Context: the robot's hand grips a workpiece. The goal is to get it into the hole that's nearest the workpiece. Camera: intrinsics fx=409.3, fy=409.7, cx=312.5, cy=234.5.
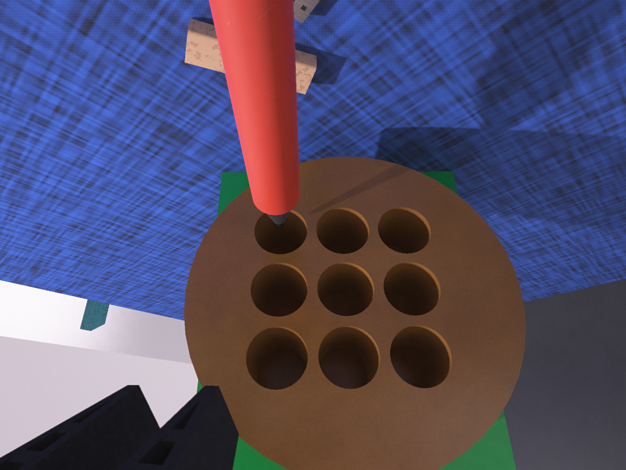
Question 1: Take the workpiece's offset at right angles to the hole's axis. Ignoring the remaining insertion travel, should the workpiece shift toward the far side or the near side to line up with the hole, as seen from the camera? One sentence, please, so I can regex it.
It should shift toward the near side.
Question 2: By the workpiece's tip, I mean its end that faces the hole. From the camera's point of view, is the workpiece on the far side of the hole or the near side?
The far side
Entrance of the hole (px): (280, 230)
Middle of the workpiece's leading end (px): (280, 225)
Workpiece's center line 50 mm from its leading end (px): (271, 152)
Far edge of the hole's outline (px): (278, 207)
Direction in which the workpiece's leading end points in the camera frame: [-0.01, 0.47, 0.88]
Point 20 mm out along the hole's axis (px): (277, 206)
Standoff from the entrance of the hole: 2.2 mm
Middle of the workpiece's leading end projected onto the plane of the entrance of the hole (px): (280, 228)
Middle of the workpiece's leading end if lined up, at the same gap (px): (280, 227)
